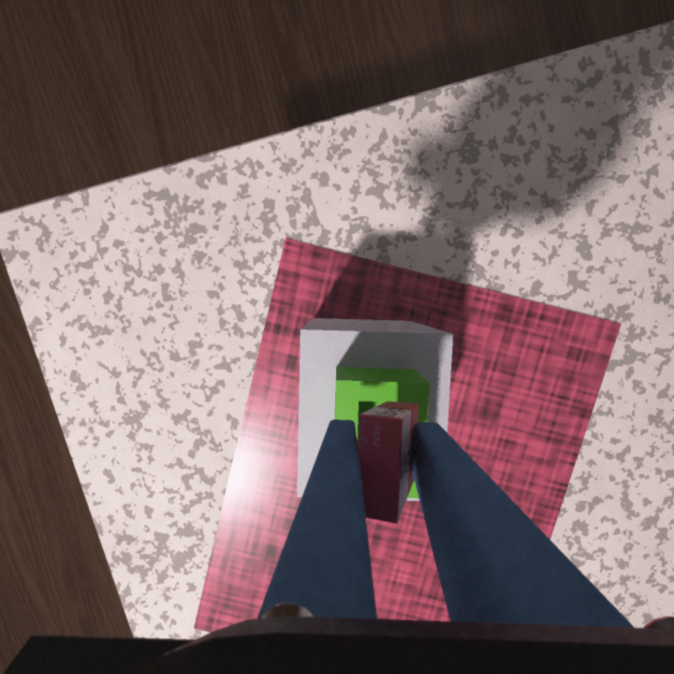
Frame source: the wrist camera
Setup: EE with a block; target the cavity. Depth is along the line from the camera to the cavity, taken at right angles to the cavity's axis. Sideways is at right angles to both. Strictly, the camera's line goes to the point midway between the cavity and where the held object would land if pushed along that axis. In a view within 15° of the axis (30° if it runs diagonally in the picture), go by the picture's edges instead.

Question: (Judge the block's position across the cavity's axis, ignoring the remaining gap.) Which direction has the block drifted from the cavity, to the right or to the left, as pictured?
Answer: It has drifted to the right.
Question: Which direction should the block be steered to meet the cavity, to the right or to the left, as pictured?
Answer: It should be steered to the left.
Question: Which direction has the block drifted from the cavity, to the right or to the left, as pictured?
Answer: It has drifted to the right.
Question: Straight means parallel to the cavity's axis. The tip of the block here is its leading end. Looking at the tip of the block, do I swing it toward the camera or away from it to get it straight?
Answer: Toward
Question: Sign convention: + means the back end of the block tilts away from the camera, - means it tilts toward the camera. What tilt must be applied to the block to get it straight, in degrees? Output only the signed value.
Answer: +16.5
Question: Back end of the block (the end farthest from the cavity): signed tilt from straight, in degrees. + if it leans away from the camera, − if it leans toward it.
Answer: -16.5°
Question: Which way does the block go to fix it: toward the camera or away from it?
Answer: Away from the camera, 3.2 mm.
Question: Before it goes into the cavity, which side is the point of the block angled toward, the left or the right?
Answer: It's angled toward the right.
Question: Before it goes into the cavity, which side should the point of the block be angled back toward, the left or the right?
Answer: It should be angled back toward the left.
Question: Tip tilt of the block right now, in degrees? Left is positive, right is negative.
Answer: -13.5°
